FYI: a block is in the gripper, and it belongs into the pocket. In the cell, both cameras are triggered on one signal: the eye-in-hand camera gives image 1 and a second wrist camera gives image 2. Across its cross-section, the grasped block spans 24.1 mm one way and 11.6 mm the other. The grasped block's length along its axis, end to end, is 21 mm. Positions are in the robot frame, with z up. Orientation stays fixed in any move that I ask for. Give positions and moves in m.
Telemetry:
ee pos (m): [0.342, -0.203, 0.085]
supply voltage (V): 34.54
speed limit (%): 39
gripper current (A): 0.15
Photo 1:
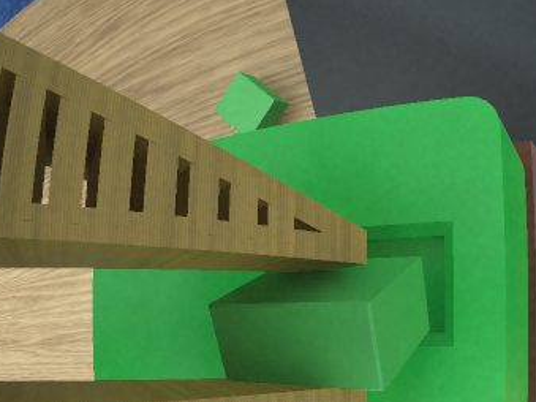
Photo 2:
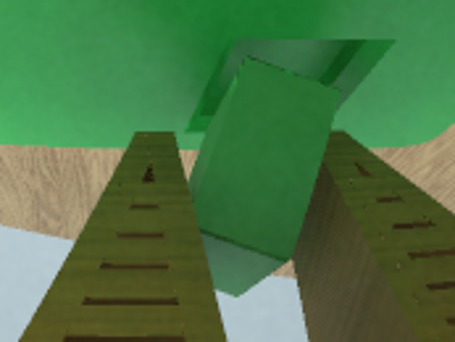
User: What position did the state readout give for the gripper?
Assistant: [0.342, -0.203, 0.085]
